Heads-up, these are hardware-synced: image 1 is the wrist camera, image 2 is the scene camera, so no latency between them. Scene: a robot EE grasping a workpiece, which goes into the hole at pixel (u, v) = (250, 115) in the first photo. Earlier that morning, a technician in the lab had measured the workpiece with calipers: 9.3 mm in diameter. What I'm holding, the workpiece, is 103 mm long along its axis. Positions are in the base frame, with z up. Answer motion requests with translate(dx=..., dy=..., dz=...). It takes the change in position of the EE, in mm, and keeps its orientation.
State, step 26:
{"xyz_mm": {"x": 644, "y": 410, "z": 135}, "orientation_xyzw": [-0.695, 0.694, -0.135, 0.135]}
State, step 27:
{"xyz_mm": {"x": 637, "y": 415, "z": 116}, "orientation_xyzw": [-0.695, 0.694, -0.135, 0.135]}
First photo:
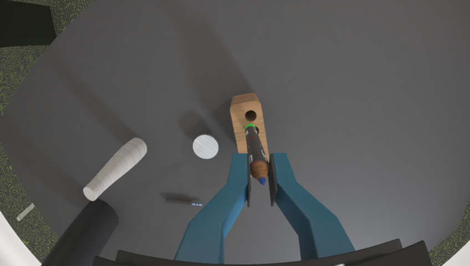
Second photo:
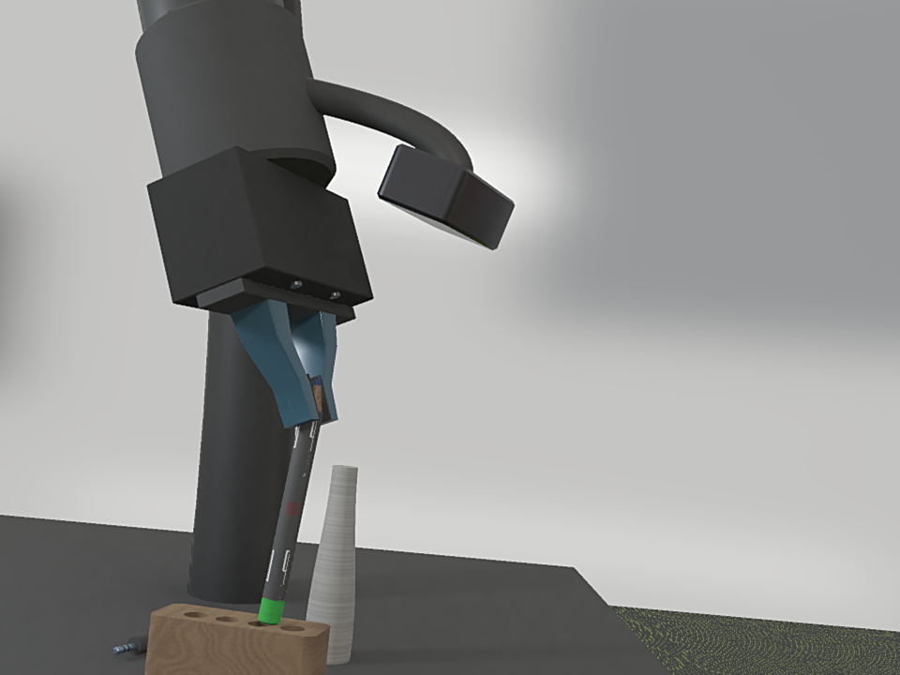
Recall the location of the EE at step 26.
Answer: {"x": 644, "y": 410, "z": 135}
